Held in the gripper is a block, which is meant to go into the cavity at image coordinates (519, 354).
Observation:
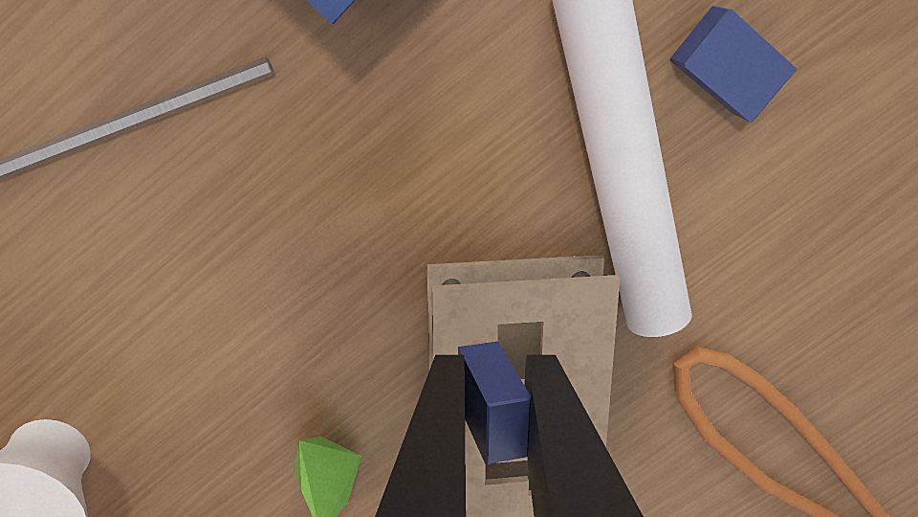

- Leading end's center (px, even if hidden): [477, 371]
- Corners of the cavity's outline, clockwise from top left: [497, 324], [543, 321], [541, 382], [496, 385]
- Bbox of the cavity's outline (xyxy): [496, 321, 543, 385]
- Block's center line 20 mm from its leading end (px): [506, 428]
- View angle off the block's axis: 38°
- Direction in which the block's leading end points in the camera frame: [-0.26, -0.41, 0.87]
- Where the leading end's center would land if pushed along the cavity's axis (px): [470, 348]
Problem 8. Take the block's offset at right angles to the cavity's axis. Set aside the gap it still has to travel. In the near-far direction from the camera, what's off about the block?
It's too near the camera.
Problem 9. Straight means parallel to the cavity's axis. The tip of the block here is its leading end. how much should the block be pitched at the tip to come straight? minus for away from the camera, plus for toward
-5°
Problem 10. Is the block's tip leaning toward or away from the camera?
It's leaning toward the camera.
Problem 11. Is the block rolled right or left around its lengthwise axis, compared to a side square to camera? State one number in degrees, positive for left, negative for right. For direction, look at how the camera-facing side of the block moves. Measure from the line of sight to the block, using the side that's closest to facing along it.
-24
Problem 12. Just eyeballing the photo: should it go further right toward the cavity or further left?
It should go further right.
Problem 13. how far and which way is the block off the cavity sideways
10.2 mm left
